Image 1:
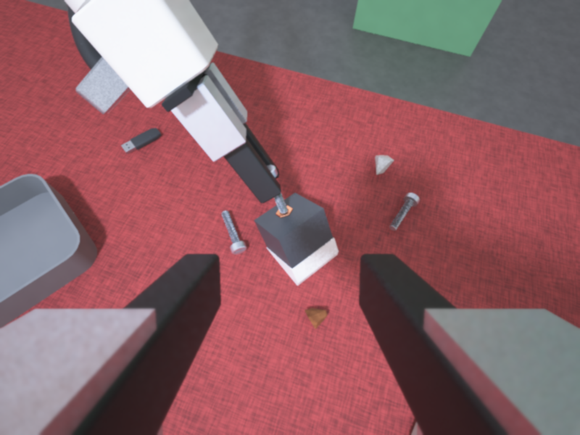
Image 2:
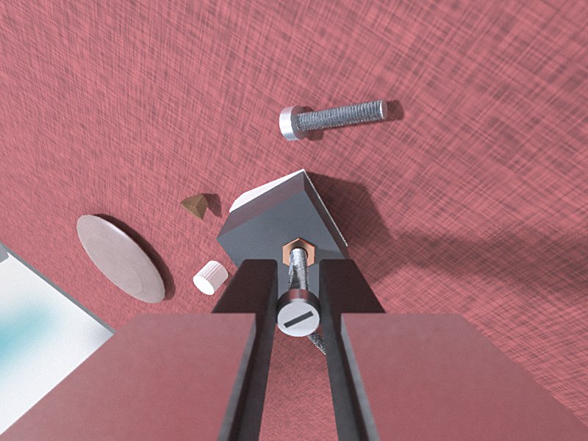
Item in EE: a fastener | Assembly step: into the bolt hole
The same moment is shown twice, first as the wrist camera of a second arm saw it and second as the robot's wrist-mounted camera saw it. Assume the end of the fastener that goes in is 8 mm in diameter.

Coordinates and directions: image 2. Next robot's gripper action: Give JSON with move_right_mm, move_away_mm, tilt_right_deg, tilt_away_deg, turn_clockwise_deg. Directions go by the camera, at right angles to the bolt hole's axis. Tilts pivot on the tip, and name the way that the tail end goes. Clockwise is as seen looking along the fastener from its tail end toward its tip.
{"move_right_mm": 0.2, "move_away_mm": 0.0, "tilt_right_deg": 0, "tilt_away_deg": 0, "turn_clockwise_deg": 0}
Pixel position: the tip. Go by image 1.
[284, 210]
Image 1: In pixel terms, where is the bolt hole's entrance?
[284, 211]
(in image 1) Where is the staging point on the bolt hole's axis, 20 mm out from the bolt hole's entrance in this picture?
[276, 193]
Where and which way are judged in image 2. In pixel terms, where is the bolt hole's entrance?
[298, 255]
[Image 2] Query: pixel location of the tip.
[298, 255]
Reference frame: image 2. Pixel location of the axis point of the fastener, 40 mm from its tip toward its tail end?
[298, 308]
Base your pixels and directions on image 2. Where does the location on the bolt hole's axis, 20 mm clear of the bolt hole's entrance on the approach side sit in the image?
[298, 278]
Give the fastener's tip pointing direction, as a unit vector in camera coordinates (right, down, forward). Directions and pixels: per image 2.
[0.00, -0.37, 0.93]
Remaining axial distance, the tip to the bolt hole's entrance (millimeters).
0.2 mm
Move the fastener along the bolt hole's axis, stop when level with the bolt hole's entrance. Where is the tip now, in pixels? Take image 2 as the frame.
[298, 255]
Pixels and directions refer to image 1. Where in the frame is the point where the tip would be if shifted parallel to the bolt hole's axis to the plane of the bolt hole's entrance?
[284, 211]
